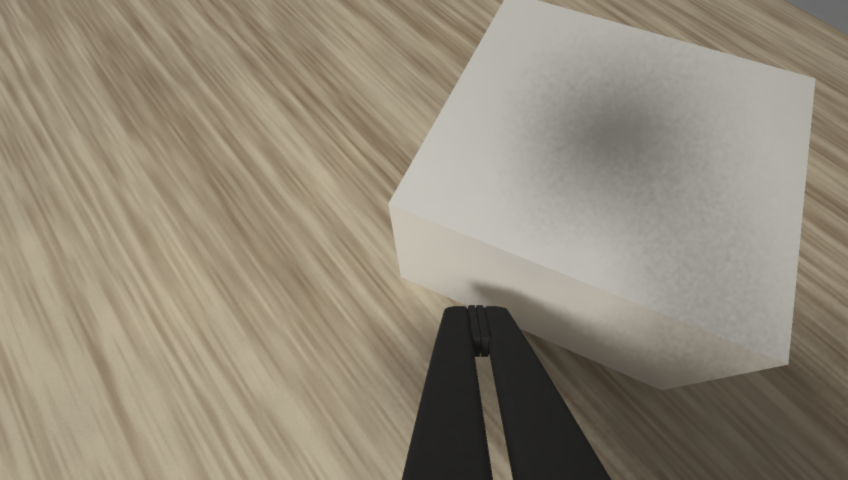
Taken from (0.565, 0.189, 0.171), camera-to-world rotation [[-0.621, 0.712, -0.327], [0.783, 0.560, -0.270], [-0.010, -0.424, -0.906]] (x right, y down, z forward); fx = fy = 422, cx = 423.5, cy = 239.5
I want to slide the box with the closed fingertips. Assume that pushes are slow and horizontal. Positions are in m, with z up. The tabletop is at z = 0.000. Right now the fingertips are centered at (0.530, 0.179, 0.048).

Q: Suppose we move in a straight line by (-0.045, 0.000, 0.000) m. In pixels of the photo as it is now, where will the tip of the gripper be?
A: (554, 208)

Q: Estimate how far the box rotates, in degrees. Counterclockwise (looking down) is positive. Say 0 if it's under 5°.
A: 0

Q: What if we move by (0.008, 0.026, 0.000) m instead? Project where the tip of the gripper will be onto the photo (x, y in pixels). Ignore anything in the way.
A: (536, 394)

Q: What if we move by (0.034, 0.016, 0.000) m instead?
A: (449, 450)

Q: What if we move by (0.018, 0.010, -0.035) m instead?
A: (459, 396)

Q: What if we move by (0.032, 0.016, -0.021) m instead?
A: (450, 445)

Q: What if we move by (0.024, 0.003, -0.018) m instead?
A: (433, 392)

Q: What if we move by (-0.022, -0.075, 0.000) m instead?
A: (341, 142)

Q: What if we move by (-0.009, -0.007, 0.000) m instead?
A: (472, 277)
